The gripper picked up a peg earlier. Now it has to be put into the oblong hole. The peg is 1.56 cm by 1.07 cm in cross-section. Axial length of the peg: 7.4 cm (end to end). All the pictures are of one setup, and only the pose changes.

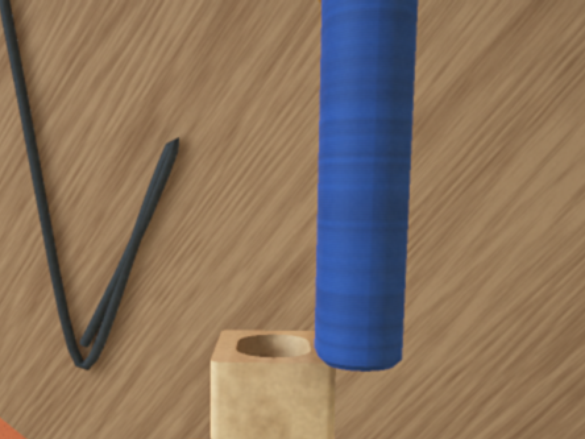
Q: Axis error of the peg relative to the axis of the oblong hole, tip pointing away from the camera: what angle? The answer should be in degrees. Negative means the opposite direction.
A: 0

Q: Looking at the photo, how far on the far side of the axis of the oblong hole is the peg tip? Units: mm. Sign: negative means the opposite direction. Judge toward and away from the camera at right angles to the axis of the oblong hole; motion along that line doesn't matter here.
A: -11.9

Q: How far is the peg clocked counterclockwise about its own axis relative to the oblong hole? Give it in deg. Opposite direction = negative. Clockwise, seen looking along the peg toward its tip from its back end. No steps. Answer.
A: 2

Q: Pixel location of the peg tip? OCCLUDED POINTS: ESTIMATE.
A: (356, 358)

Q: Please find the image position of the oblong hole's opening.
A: (273, 345)

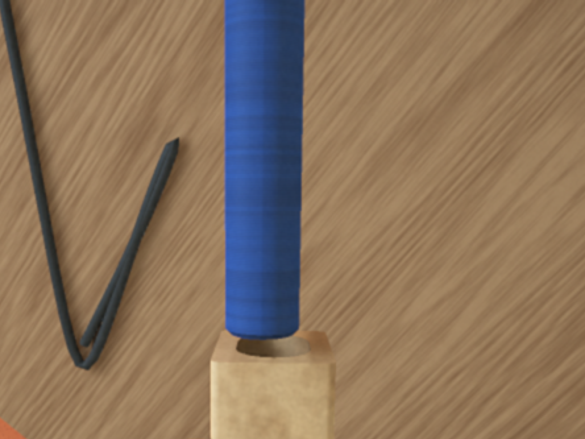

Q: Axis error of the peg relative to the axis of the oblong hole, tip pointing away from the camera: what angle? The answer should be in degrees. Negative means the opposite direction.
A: 0

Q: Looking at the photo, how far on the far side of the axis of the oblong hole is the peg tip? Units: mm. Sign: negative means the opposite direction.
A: -1.6

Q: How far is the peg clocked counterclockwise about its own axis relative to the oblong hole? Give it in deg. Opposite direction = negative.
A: 0

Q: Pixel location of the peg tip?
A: (262, 329)

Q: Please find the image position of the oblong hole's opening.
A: (273, 345)

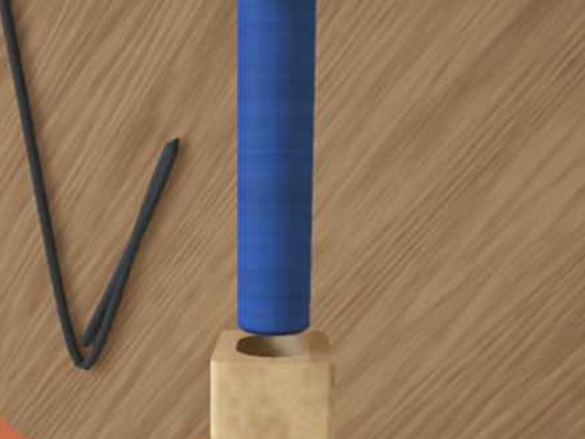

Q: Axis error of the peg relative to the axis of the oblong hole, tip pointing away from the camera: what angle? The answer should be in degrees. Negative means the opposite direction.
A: 0

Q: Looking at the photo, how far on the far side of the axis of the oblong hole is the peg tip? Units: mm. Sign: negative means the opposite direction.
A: 0.0

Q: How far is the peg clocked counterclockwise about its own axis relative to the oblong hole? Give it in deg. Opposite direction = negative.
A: 0

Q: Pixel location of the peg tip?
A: (273, 326)

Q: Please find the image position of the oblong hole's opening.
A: (273, 345)

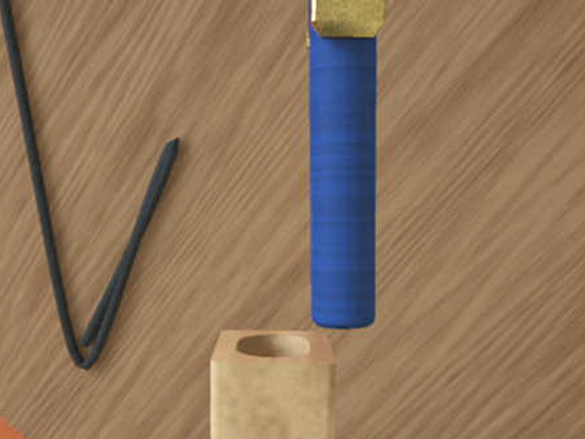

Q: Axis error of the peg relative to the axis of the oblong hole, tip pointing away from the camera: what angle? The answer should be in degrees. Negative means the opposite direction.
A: -1

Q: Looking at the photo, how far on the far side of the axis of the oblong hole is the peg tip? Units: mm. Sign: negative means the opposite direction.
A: 17.6

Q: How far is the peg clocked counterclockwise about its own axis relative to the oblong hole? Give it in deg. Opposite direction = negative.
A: -1

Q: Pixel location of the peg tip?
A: (342, 322)

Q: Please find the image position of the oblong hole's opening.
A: (273, 345)
